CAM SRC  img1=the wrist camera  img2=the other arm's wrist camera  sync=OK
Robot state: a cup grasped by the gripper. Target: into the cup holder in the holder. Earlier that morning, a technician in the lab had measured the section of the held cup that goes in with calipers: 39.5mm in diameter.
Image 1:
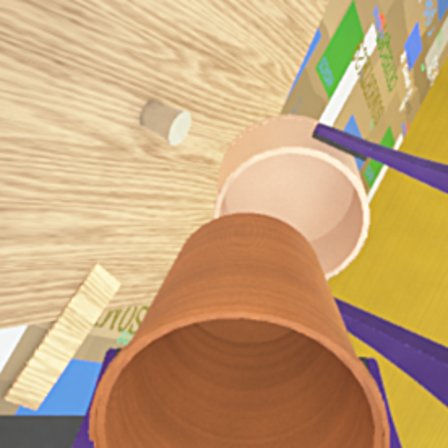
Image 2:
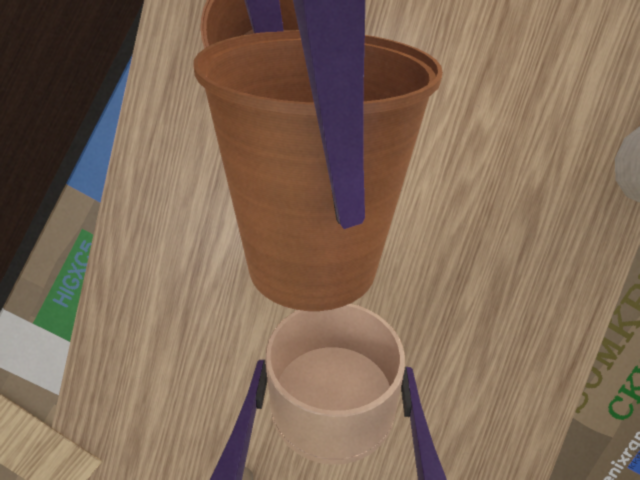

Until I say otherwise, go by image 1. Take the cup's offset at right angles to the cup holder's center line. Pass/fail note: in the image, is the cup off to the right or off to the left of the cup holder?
Off to the left

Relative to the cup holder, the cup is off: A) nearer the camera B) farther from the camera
B

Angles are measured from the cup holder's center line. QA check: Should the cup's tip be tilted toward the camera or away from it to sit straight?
The tip should be tilted 2° toward the camera.

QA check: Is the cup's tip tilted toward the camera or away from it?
The tip is tilted 2° away from the camera.
